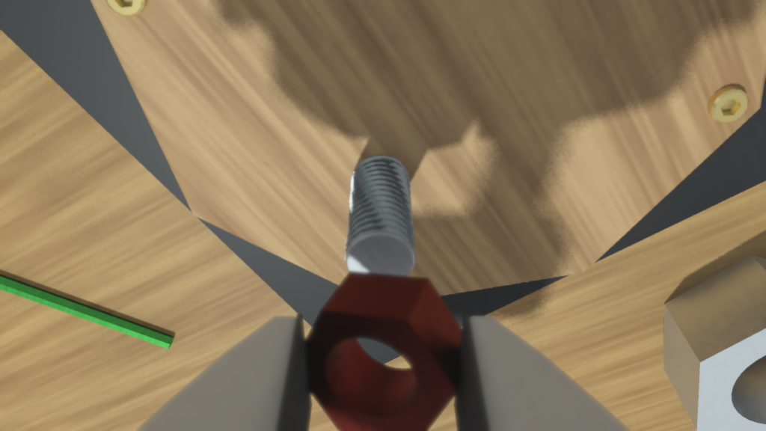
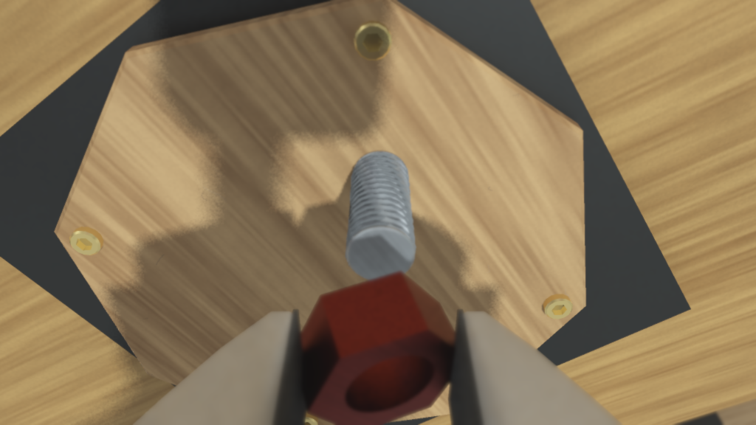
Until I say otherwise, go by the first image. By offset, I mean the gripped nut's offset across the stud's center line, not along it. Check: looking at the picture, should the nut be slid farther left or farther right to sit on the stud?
Farther left

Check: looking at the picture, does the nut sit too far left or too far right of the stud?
Too far right

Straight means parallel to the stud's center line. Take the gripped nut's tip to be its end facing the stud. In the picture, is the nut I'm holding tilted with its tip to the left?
No

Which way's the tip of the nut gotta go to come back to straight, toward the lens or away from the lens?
Toward

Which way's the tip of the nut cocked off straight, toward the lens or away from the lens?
Away

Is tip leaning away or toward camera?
away
